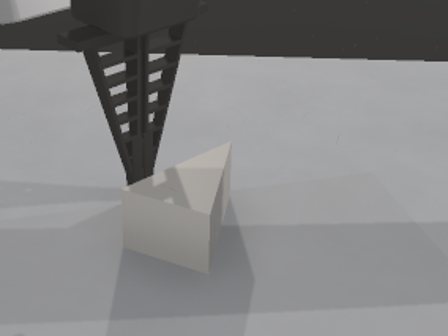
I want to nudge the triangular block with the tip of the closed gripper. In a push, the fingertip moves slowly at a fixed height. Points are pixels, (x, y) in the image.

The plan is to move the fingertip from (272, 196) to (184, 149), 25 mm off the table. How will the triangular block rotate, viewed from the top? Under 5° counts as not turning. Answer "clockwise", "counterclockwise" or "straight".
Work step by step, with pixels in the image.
In the image, it goes mostly left.
The center of mass is at (188, 209). Projected to the push's height, it's at (188, 204).
The push's line passes above the center of mass.
Pushing left, above the center of mass, turns it counterclockwise.
Answer: counterclockwise
